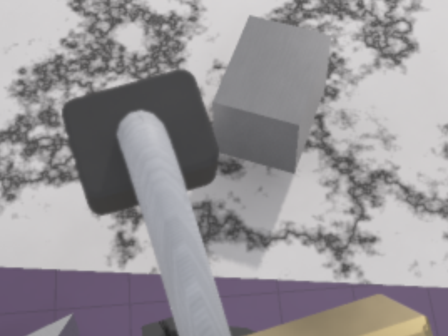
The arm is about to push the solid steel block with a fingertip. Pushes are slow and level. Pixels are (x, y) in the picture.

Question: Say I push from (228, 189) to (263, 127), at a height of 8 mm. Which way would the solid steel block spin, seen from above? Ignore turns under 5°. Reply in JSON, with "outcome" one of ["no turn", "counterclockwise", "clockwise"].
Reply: {"outcome": "no turn"}

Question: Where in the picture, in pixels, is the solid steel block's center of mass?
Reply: (272, 94)

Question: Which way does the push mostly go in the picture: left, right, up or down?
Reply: up
